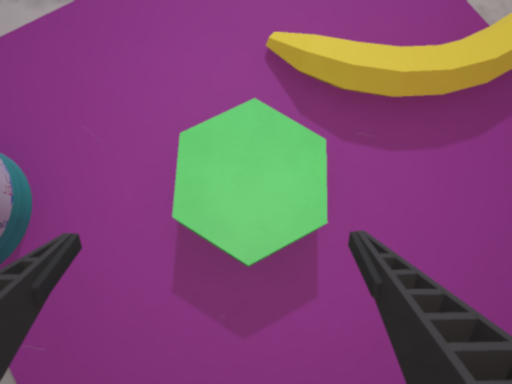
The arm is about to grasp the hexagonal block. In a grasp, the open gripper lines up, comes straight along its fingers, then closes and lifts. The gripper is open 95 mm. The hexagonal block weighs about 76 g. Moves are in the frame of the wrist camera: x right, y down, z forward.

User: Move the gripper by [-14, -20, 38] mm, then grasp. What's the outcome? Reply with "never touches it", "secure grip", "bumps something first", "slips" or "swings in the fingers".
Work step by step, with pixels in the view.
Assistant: Open fingertips: [92, 186] and [297, 185]
Their height above the table: 12 mm
Way in: a finger hits the hexagonal block at [307, 206].
Answer: bumps something first
